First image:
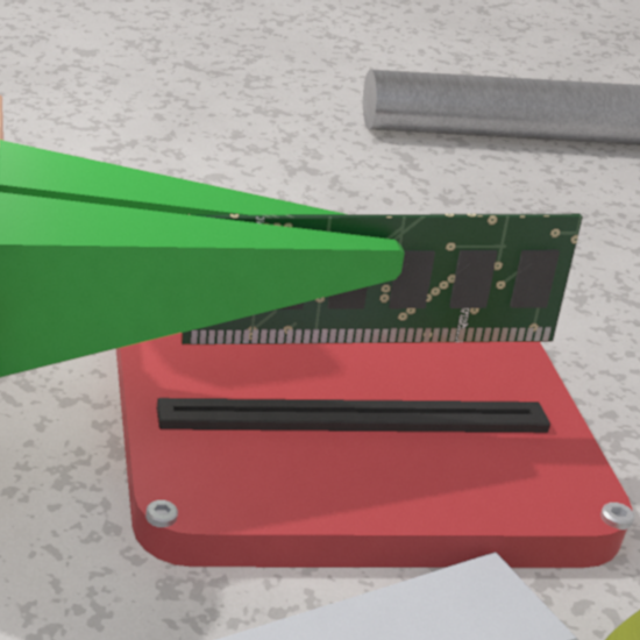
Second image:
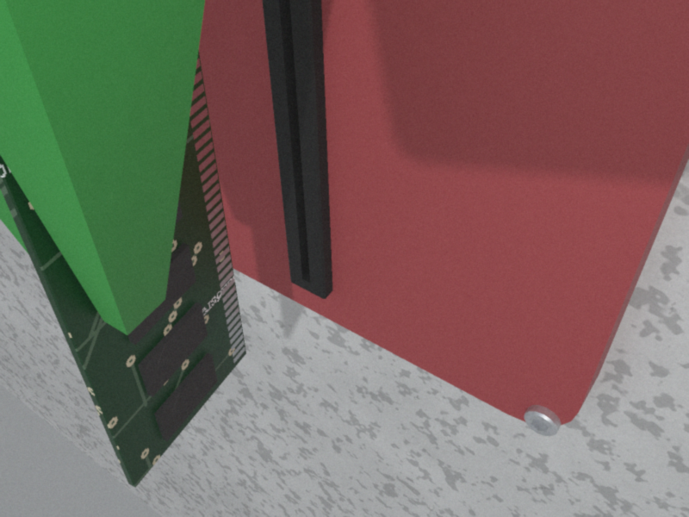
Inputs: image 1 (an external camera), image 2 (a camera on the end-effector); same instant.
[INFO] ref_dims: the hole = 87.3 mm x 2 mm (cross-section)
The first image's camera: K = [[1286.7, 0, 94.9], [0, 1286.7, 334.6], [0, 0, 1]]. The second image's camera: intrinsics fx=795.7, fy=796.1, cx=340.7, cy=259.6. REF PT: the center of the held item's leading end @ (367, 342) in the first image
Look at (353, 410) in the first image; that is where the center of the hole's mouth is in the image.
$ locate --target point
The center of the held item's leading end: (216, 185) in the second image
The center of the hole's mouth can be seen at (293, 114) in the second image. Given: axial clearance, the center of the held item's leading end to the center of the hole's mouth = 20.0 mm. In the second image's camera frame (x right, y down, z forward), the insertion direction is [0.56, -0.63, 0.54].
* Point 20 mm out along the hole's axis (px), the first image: (367, 341)
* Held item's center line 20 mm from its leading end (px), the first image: (379, 266)
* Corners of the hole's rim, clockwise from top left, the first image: (180, 405), (523, 409), (526, 414), (180, 411)
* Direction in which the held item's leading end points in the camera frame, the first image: [-0.02, 0.85, 0.53]
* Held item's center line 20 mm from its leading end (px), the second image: (130, 268)
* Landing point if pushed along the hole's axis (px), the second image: (293, 115)
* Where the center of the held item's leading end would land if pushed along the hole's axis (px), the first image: (354, 410)

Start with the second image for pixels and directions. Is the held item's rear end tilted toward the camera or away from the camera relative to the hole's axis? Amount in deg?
3° toward

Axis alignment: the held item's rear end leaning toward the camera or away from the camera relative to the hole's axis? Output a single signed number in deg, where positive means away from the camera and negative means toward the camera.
-3
